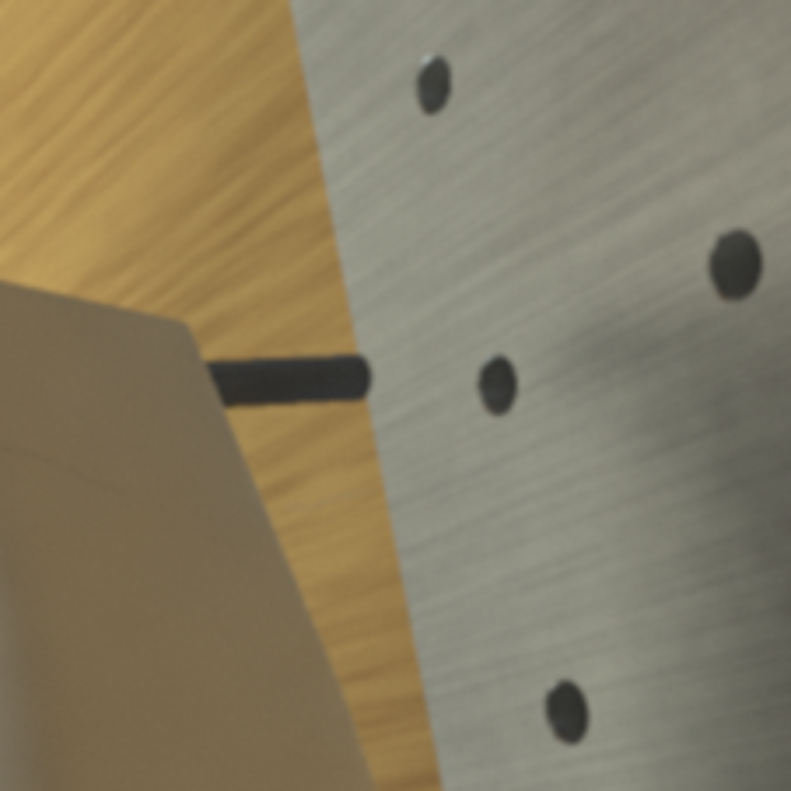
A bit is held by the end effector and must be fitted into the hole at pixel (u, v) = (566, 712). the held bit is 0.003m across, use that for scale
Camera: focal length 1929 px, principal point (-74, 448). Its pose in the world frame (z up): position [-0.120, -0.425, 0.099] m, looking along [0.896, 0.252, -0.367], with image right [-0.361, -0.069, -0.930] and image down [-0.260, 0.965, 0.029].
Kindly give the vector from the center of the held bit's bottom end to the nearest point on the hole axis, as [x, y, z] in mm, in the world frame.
[-13.6, 17.4, 0.0]
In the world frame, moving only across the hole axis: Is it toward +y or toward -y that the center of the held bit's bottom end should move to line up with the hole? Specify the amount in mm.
+y, 17.4 mm
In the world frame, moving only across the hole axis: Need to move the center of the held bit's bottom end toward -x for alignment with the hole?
yes
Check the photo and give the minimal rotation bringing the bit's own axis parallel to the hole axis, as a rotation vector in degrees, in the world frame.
[1, 1, 0]
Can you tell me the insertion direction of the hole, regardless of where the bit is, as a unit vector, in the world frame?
[0.00, 0.00, -1.00]
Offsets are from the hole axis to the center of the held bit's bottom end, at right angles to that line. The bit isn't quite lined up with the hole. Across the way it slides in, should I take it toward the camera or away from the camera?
toward
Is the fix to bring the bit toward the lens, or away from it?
Toward the lens, 7.0 mm.
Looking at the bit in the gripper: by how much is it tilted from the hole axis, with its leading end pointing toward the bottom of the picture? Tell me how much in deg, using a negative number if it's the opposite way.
-1.6
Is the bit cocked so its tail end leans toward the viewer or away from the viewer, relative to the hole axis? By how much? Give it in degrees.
toward, 0.9°
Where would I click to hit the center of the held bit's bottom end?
(361, 377)
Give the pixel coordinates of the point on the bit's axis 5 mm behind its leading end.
(292, 380)
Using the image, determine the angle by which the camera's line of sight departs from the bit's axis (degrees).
54.7°
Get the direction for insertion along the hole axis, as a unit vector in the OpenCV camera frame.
[0.93, -0.03, 0.37]
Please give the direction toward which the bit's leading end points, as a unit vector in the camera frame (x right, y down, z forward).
[0.92, -0.06, 0.38]
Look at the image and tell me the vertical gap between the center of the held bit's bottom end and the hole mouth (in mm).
7.9 mm
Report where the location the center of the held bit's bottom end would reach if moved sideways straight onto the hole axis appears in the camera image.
(455, 723)
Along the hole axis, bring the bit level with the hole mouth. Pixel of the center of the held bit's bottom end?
(467, 375)
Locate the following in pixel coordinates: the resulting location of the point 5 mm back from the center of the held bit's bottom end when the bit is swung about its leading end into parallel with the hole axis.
(292, 378)
